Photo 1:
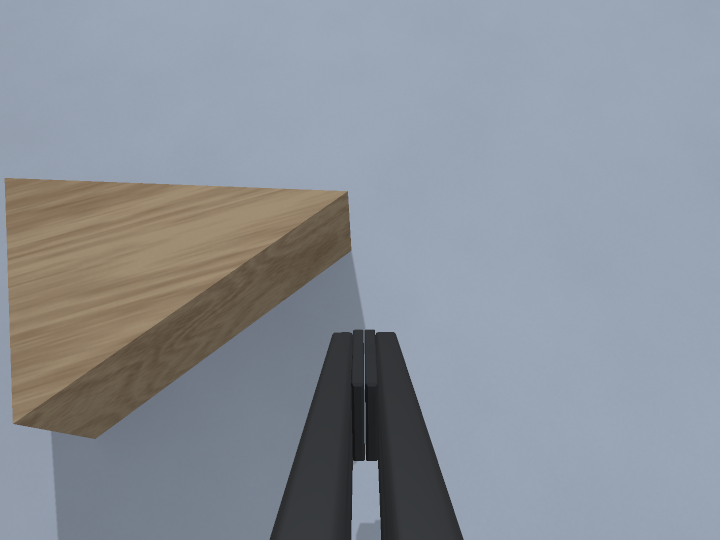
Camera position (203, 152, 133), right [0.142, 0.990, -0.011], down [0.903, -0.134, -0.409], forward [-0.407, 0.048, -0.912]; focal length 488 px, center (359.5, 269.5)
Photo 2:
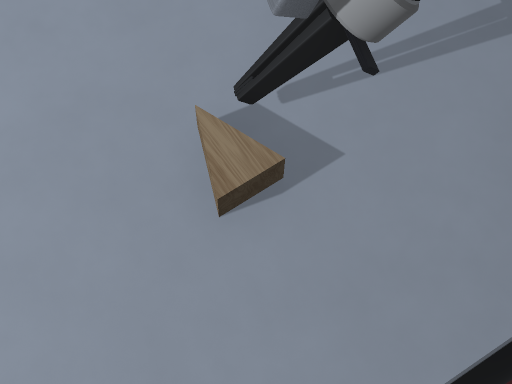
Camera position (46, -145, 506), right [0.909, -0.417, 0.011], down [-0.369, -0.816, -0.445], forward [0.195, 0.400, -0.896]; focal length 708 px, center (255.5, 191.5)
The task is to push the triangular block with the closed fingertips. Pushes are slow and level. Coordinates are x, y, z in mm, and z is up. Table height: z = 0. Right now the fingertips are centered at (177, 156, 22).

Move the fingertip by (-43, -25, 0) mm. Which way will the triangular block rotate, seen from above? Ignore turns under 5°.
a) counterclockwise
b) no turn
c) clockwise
a

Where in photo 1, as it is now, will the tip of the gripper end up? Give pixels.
(244, 216)

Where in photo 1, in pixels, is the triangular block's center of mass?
(155, 280)
